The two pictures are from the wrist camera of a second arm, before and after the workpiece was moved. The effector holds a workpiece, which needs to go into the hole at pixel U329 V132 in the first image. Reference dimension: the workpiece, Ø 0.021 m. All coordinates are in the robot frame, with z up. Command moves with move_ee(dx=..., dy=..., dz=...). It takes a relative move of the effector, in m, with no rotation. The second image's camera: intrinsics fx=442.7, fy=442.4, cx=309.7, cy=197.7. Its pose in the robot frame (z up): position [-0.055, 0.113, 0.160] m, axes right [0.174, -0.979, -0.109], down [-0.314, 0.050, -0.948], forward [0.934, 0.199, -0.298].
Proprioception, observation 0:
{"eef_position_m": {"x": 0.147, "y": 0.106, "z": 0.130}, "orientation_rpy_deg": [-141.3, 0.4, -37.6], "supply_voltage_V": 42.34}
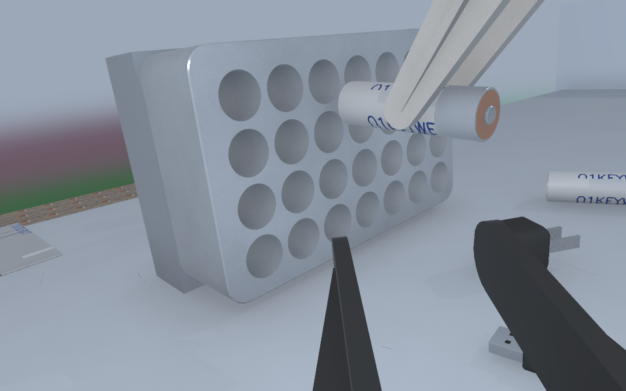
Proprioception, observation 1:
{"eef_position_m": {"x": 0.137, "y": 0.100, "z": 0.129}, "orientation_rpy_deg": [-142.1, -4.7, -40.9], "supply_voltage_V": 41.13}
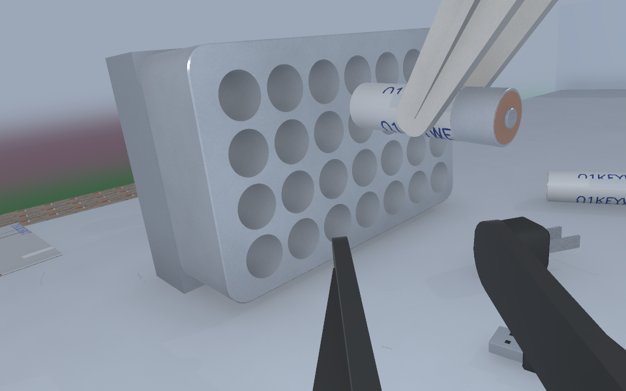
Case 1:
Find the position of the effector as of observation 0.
{"x": 0.147, "y": 0.106, "z": 0.130}
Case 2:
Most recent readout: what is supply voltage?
41.13 V
